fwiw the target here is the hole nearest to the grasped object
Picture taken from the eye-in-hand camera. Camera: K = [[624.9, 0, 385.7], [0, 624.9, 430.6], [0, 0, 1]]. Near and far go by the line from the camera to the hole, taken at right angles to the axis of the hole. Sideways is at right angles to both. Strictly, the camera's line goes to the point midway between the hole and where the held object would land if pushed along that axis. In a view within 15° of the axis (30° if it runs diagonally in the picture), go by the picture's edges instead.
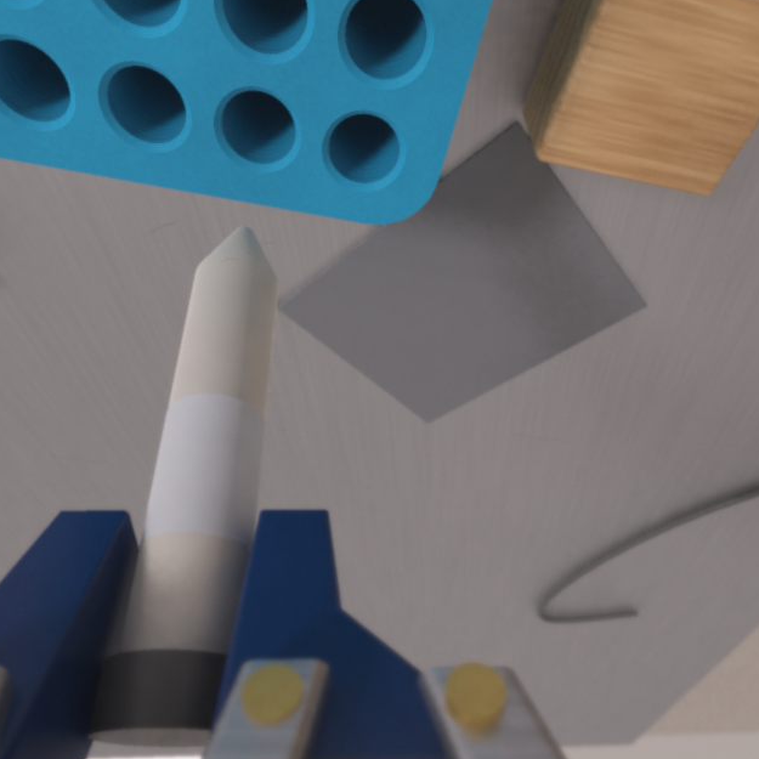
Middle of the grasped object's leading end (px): (244, 234)
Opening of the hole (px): (258, 132)
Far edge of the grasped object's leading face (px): (243, 241)
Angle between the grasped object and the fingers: 24 deg
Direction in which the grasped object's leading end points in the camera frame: [-0.02, -0.84, 0.54]
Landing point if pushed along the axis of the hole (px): (261, 156)
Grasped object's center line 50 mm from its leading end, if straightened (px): (185, 508)
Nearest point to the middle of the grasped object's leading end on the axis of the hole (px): (239, 209)
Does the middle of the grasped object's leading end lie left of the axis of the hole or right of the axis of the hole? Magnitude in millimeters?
Right, 1.5 mm
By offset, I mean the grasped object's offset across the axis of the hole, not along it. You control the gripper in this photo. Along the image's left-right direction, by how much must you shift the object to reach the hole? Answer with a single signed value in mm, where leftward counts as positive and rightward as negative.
+1.5 mm
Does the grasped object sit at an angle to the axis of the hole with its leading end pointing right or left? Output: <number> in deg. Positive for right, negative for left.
-3
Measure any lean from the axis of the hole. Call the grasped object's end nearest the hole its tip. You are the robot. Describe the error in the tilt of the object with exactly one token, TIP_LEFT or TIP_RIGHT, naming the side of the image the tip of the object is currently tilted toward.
TIP_LEFT
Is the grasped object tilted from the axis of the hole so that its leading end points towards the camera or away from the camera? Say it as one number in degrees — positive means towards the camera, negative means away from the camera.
5
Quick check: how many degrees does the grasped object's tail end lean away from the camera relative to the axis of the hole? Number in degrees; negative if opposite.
5
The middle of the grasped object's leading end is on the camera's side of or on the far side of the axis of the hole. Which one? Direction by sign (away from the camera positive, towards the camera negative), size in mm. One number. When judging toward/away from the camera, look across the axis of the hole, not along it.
4.1
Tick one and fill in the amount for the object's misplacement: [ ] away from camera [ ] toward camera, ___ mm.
Away from camera, 4.1 mm
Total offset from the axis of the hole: 4.4 mm
